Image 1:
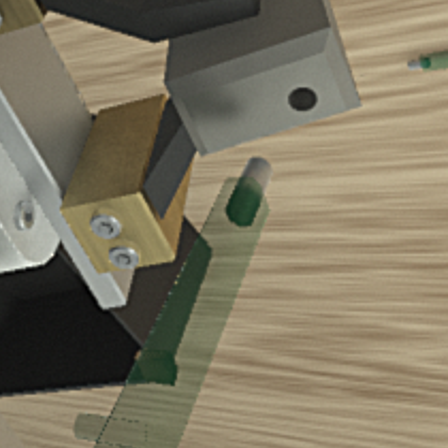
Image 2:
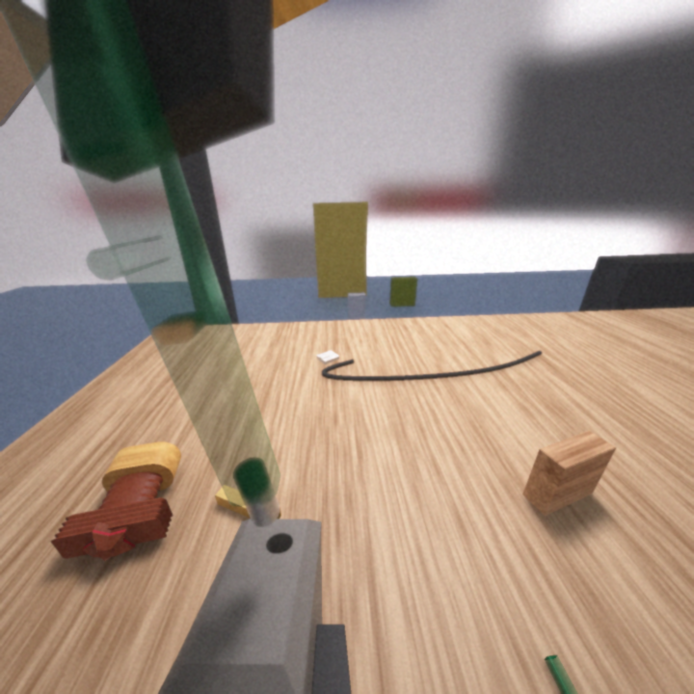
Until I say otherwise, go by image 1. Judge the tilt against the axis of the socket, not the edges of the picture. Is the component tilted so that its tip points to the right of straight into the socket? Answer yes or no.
yes
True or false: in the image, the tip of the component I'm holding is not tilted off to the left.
True
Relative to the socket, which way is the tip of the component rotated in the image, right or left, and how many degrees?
Right, 21 degrees
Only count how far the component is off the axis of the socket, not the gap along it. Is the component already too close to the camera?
No
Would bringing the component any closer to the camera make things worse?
No
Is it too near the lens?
No
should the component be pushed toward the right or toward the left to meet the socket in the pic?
toward the right
